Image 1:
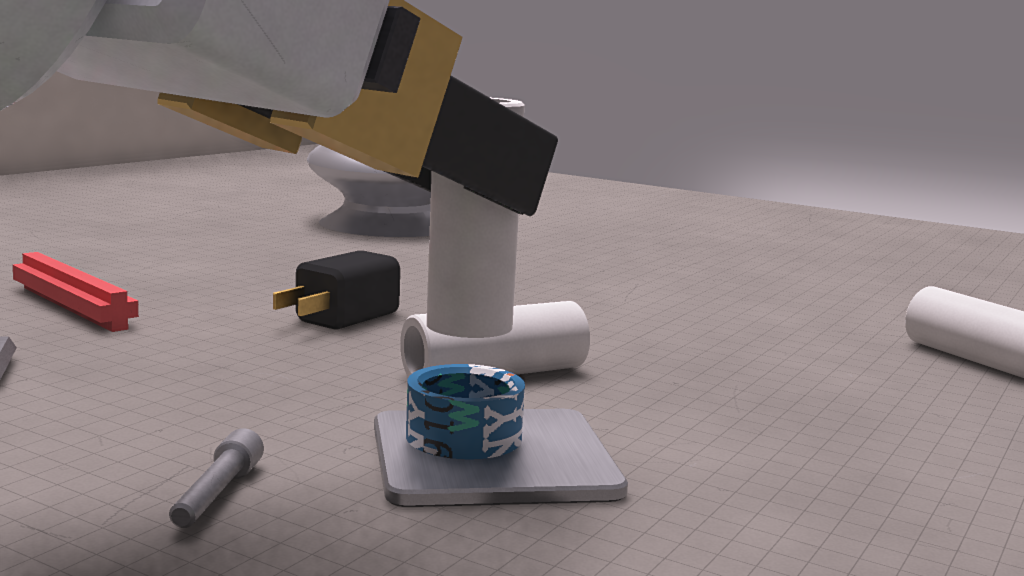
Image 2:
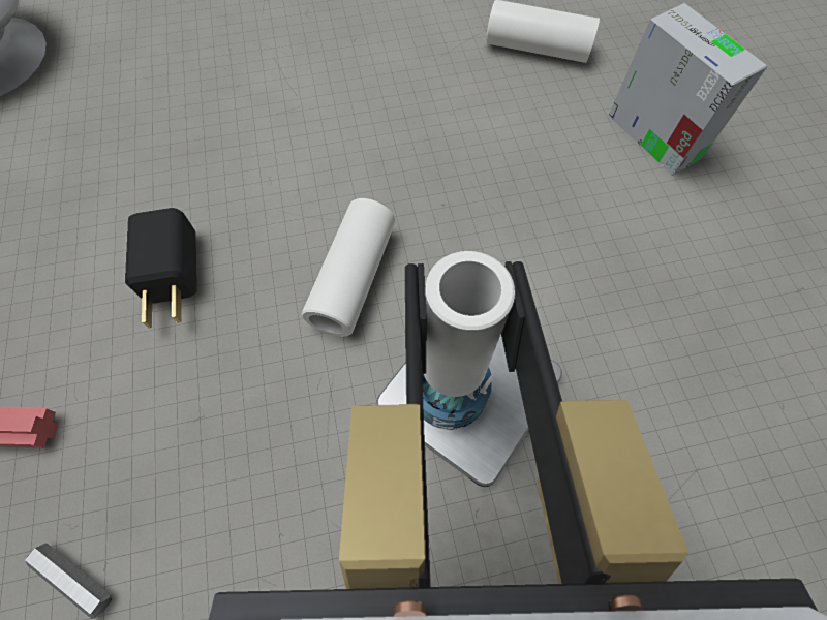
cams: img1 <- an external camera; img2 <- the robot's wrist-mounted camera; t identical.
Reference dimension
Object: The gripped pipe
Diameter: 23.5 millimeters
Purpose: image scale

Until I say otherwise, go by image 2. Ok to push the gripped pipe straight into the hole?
Yes. It's lined up and straight, so push it straight in.
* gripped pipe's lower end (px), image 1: [469, 325]
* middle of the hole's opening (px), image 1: [466, 381]
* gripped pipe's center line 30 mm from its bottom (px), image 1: [474, 217]
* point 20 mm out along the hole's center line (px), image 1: [469, 311]
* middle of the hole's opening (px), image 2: [451, 379]
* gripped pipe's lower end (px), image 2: [454, 365]
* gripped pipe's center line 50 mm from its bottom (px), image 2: [466, 305]
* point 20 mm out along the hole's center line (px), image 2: [454, 362]
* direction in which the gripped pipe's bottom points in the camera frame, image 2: [0.00, 0.43, 0.90]
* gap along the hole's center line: 16 mm
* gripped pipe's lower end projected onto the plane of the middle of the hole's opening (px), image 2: [451, 379]
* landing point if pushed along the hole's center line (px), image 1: [466, 381]
